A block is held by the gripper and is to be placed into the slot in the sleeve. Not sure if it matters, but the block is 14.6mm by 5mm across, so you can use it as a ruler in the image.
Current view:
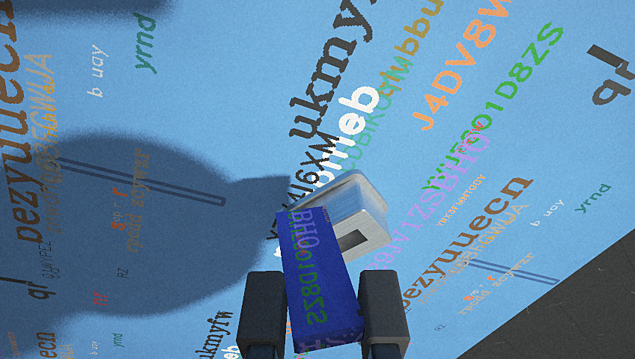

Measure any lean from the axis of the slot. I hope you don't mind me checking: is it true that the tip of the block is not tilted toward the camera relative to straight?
Yes
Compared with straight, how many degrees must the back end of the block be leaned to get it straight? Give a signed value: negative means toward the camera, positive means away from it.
+5.0°
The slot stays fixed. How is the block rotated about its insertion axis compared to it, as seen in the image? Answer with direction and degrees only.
clockwise 34.8 degrees
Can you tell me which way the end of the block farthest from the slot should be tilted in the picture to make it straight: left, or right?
Left
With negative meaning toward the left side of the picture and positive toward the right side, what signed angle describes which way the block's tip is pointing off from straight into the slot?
-8.2°
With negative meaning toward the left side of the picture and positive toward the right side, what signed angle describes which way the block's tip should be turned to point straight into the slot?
+8.2°
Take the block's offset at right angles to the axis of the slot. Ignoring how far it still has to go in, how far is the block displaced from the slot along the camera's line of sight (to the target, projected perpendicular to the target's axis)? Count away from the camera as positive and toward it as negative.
-19.5 mm
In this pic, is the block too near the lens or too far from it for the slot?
Too near
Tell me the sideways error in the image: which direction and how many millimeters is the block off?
Left, 12.1 mm
